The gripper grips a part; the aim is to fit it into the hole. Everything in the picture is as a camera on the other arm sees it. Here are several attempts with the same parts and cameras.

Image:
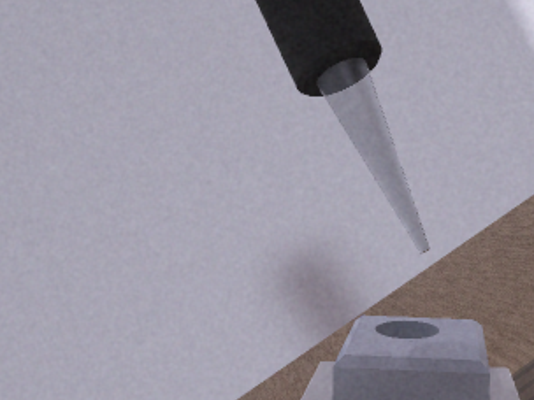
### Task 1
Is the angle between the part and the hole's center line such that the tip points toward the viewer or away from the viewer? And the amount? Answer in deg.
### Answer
16 degrees toward

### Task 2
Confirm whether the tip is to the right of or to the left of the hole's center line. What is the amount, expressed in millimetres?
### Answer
3.3 mm right

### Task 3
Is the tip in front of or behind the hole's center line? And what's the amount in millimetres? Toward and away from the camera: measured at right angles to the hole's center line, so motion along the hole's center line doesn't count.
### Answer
5.1 mm in front

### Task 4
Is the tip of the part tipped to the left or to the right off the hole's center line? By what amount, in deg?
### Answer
27 degrees right

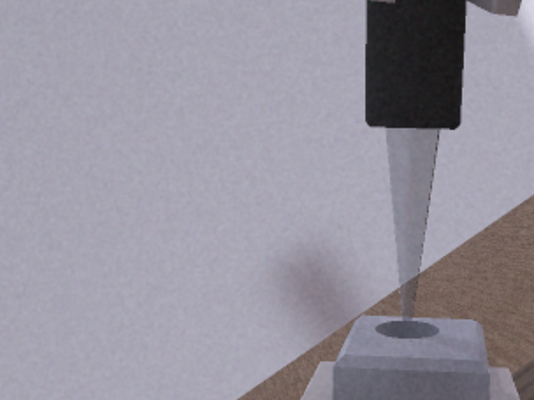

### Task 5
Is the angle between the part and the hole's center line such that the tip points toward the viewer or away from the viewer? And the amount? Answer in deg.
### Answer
0 degrees

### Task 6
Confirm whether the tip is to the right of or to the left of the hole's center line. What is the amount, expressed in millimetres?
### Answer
0.0 mm

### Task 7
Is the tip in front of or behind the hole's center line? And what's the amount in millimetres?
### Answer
0.0 mm

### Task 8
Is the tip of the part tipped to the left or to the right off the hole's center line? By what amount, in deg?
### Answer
0 degrees
